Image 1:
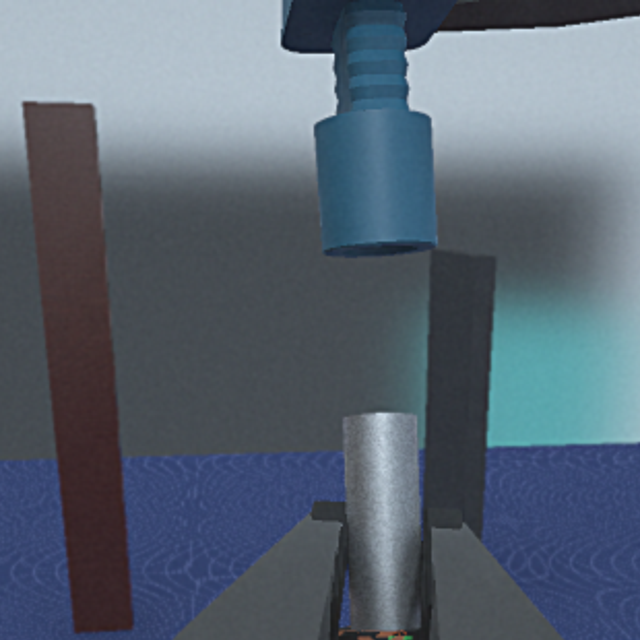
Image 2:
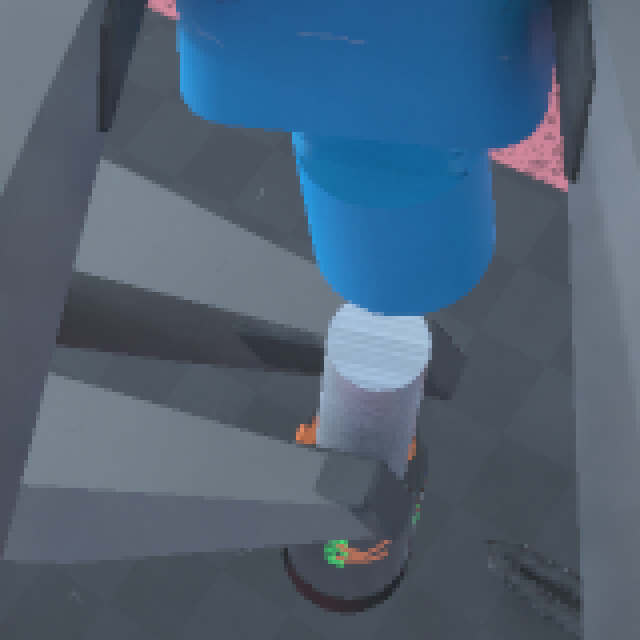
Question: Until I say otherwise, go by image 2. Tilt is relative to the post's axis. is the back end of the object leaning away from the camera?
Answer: yes
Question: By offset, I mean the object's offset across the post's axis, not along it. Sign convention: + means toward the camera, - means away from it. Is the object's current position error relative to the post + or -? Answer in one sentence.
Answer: The error is +.
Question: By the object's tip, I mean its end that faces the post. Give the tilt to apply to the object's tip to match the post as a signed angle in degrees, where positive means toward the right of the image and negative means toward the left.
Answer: -10°
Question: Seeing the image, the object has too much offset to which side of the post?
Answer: The right
